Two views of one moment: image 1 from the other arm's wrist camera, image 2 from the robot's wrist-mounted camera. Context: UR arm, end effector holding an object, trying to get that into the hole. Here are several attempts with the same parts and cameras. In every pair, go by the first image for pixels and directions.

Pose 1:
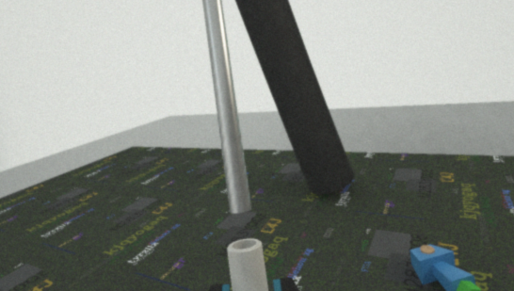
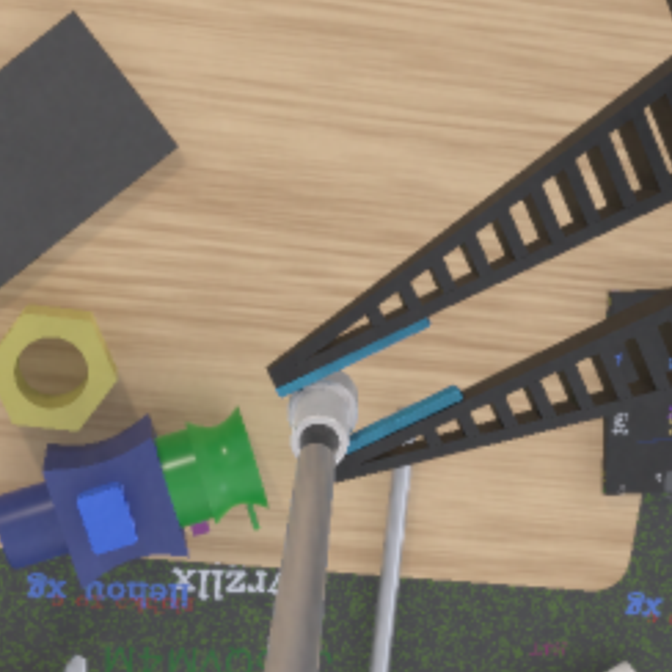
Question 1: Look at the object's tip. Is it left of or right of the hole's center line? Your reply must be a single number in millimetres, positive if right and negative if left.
0.3
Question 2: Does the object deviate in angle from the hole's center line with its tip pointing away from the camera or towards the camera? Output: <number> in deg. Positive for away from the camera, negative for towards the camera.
0
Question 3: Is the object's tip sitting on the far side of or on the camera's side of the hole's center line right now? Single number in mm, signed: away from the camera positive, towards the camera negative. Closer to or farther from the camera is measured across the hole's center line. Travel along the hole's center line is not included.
-0.2
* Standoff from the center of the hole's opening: 9.2 mm

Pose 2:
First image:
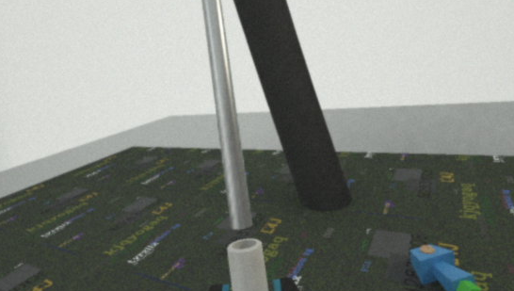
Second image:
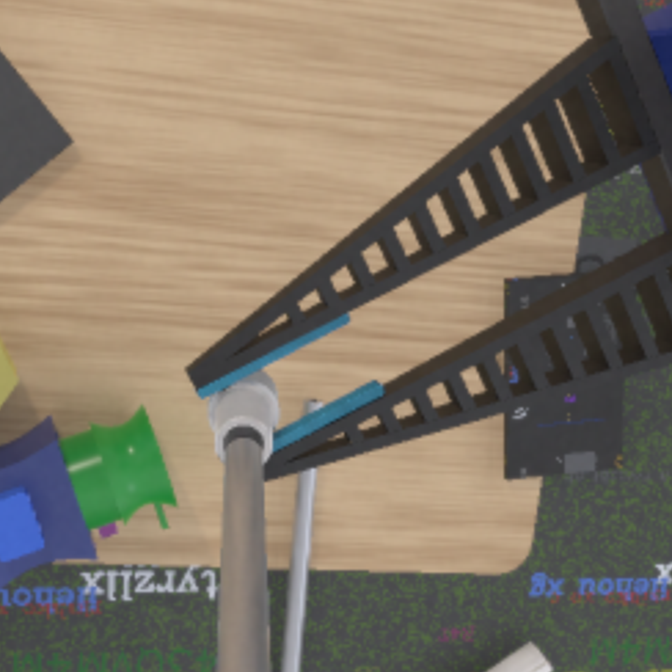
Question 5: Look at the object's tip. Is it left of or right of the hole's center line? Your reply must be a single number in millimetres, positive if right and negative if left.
0.0
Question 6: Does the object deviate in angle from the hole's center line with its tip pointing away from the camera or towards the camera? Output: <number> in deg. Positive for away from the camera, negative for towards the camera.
0
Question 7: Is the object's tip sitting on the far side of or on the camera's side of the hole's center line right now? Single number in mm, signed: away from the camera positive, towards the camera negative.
0.0
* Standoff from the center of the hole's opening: 4.9 mm

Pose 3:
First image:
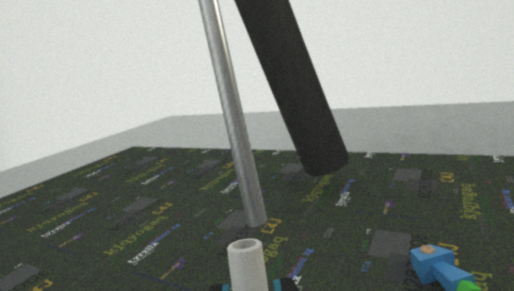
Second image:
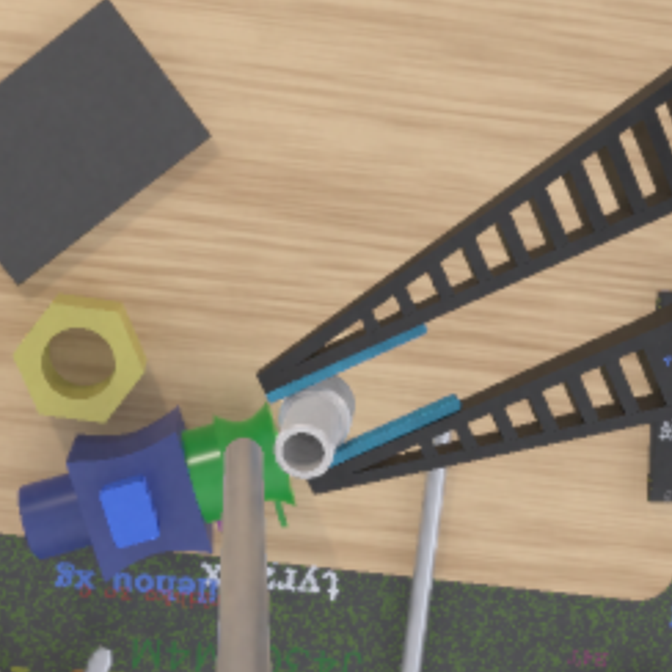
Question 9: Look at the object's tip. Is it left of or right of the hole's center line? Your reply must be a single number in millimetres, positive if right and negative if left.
4.7
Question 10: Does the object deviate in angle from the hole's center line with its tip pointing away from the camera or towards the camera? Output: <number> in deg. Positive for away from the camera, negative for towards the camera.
9
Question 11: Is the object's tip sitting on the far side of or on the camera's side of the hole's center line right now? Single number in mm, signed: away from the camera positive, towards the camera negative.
8.1
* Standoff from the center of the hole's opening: 3.3 mm
